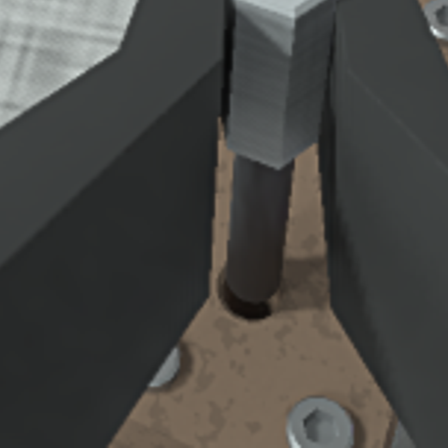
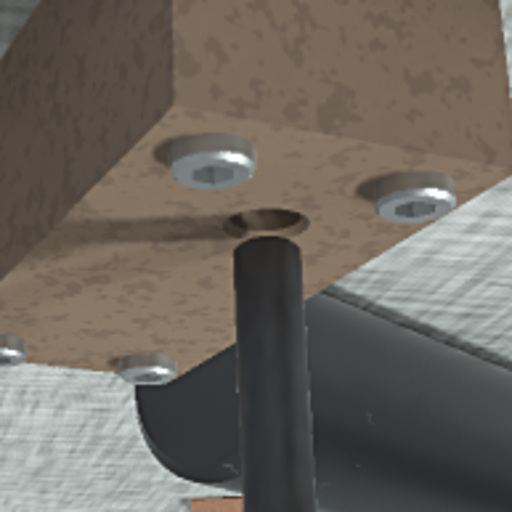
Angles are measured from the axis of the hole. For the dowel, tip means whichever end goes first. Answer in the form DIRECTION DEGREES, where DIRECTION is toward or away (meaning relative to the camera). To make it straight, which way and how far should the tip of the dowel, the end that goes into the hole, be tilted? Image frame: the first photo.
toward 2
